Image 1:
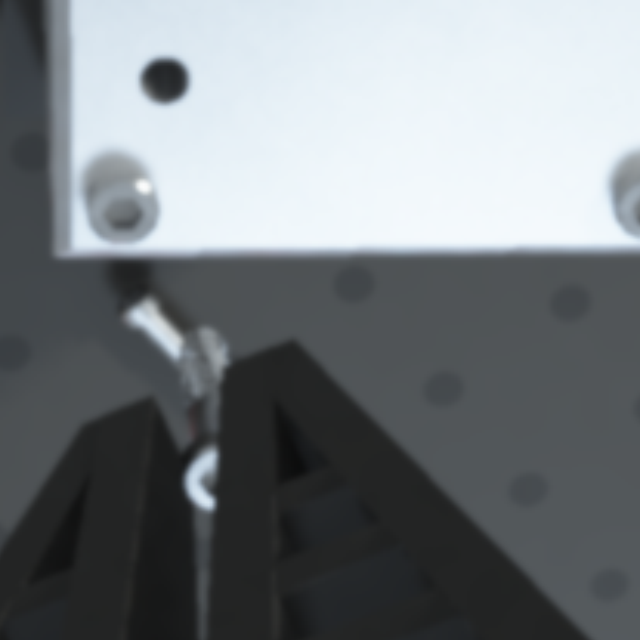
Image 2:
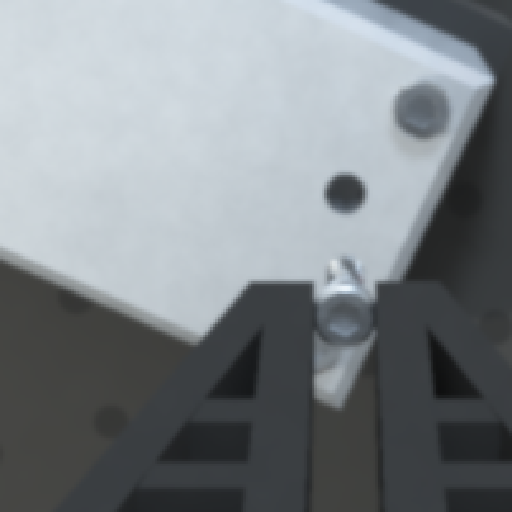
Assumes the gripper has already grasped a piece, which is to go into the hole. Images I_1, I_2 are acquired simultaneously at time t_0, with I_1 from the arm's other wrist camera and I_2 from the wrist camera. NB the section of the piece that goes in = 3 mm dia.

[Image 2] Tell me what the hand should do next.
It's lined up and straight, so push it straight in.
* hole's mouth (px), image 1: [164, 80]
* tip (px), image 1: [201, 347]
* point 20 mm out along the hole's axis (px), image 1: [179, 192]
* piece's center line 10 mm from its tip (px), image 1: [212, 424]
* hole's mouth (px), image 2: [345, 193]
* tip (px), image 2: [345, 273]
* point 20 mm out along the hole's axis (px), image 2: [345, 227]
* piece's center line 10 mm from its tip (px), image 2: [345, 298]
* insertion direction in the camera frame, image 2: [0.00, -0.21, 0.98]
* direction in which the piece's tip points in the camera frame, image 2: [0.00, -0.22, 0.98]
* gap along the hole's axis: 43.1 mm
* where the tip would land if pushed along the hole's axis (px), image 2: [345, 192]
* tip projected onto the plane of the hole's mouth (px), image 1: [165, 81]
